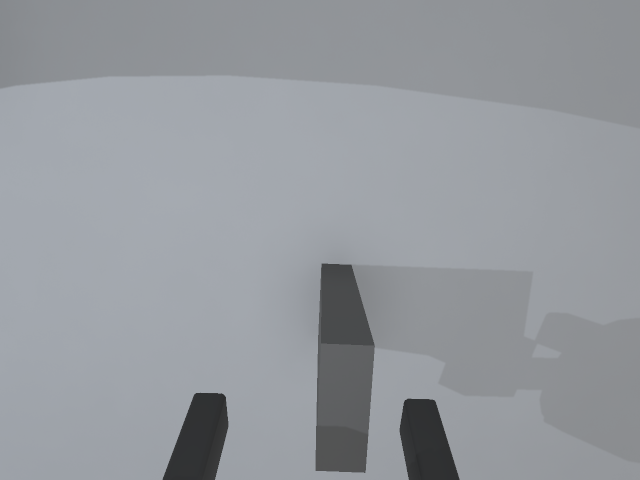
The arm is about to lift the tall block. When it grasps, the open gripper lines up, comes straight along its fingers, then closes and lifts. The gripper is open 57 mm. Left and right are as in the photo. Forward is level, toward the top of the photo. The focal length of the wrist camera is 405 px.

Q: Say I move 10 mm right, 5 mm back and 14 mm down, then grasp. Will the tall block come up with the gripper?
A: Yes
